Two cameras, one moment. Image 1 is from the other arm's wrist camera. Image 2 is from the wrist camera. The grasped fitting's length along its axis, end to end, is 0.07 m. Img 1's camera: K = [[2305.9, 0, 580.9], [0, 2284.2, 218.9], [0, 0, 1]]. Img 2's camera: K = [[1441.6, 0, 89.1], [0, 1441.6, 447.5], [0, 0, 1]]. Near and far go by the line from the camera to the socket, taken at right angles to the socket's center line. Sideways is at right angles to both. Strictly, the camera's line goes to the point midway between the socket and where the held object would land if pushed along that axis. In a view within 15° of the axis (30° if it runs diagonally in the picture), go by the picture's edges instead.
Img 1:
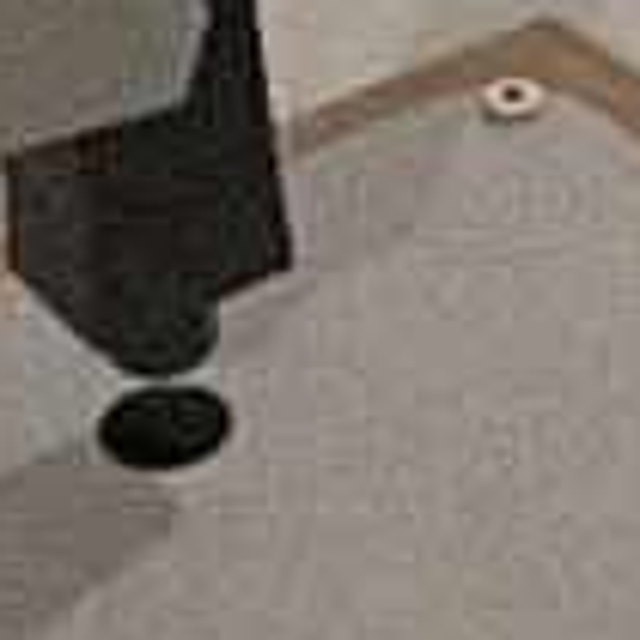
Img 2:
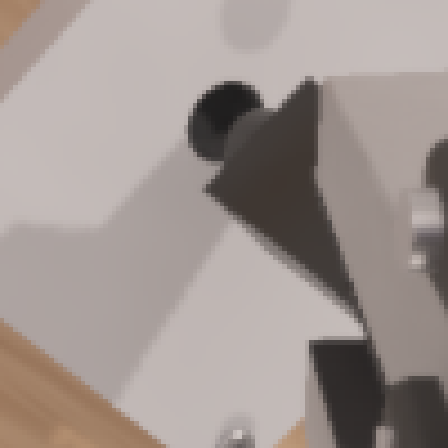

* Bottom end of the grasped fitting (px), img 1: (160, 343)
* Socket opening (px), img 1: (165, 425)
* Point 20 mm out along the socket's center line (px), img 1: (139, 200)
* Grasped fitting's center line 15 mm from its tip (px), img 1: (140, 168)
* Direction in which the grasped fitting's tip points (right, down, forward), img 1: [-0.02, 0.80, 0.59]
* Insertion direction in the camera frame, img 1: [-0.02, 0.80, 0.60]
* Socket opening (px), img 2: (226, 122)
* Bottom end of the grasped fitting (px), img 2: (258, 143)
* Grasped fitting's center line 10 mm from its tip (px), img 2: (302, 179)
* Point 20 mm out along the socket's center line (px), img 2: (312, 192)
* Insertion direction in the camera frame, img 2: [-0.36, -0.53, 0.77]
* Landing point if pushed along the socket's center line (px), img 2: (228, 119)
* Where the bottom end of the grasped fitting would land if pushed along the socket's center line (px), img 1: (169, 422)
